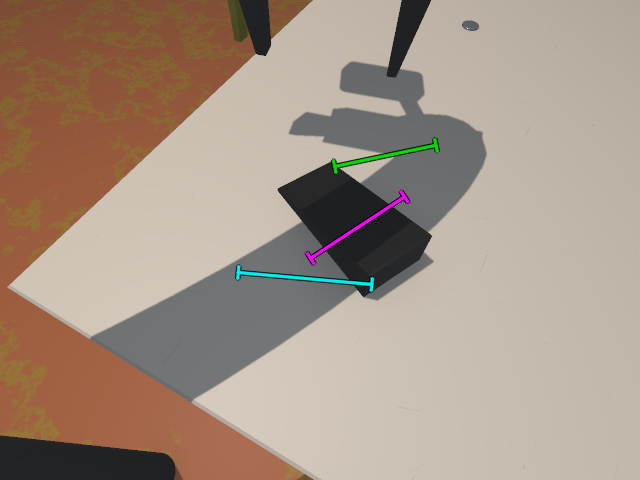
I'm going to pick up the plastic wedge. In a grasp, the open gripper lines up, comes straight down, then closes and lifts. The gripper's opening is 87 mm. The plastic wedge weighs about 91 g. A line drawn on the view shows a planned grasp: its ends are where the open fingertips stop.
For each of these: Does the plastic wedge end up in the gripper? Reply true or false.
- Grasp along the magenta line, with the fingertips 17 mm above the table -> true
